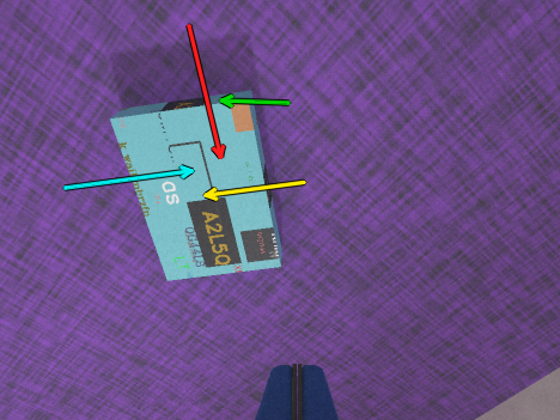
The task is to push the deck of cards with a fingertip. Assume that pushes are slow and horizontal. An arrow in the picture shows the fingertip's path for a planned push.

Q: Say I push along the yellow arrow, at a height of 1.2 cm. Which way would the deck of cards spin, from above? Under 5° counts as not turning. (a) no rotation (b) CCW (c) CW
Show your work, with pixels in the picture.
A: The push goes from [304, 182] to [206, 195].
In the picture, it goes mostly left.
The center of mass is at [206, 192].
The push's line passes through the center of mass.
Pushing left, through the center of mass, slides it with almost no turn.
Answer: a
